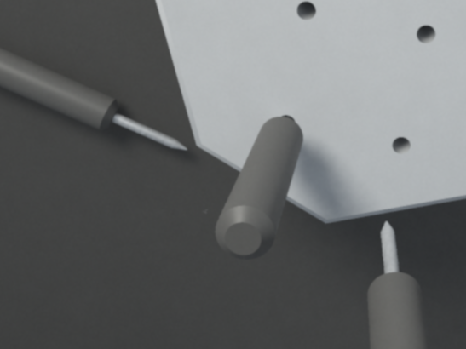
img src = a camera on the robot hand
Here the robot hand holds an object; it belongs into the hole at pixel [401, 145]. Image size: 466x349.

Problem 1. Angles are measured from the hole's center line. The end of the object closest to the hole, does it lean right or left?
It leans left.
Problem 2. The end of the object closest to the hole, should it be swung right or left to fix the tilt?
It should be swung right.
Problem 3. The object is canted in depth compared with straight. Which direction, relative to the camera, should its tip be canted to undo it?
Away from the camera
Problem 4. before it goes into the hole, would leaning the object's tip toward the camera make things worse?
yes
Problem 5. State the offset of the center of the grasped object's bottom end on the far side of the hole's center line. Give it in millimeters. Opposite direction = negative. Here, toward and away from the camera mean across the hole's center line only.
10.3
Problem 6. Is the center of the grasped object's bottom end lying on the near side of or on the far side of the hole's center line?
Far side
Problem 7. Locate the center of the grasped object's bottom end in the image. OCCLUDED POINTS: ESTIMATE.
(386, 222)
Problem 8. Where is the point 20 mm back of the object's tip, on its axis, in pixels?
(392, 278)
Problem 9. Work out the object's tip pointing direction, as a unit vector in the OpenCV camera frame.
[-0.05, -0.33, 0.94]
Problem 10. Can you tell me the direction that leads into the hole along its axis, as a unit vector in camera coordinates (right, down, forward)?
[0.00, -0.26, 0.97]
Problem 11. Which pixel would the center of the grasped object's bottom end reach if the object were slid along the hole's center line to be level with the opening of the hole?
(386, 185)
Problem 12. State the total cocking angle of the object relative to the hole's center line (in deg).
5.3
